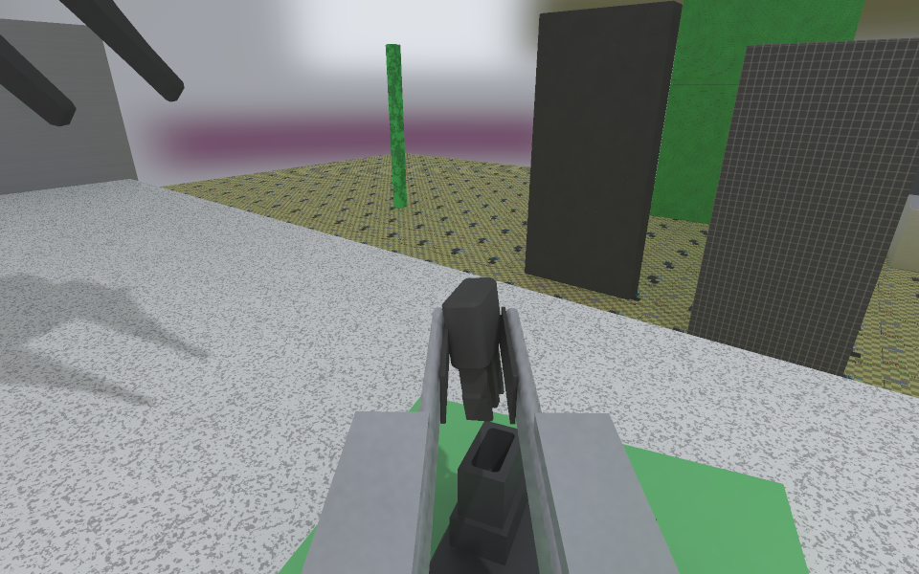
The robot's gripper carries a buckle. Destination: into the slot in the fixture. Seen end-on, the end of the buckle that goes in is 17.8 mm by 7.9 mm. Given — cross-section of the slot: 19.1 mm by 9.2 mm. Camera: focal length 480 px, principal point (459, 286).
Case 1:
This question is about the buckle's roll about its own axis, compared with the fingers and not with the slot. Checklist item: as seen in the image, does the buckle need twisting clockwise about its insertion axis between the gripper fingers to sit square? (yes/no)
No
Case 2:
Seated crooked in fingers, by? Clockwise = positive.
+17°
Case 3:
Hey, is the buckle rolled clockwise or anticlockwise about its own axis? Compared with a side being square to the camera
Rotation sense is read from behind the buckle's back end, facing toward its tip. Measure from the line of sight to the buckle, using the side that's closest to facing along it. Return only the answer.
Clockwise
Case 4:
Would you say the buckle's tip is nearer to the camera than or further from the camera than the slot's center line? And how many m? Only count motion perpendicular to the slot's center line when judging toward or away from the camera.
Nearer, 0.001 m
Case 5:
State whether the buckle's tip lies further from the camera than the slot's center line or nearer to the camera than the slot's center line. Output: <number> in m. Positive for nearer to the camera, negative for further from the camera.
0.001
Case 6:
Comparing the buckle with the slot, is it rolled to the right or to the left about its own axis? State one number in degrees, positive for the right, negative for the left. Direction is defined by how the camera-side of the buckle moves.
5
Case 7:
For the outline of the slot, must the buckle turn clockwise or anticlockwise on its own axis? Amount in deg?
Clockwise, 5°
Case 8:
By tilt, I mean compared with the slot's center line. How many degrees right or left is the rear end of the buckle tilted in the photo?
8° left.
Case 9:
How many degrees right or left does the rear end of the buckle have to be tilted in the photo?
8° right.
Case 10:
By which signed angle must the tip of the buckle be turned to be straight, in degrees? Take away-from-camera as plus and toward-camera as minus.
+3°
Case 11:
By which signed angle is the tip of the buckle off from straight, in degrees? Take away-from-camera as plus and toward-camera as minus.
-3°
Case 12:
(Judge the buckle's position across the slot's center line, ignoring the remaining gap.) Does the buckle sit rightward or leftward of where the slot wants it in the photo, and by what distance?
Leftward, 3 mm
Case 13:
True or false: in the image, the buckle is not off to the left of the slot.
False
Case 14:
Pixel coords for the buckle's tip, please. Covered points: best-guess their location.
(486, 405)
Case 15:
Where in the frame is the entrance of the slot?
(493, 448)
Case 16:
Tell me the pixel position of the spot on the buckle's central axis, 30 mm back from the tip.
(473, 313)
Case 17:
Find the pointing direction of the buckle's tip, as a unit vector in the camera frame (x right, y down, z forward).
[0.14, 0.94, 0.32]
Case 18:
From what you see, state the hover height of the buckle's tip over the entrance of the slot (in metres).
0.018 m
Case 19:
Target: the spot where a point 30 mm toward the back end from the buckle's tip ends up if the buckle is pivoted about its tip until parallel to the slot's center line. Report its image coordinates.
(488, 315)
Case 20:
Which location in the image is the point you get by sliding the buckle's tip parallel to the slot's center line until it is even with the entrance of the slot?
(484, 450)
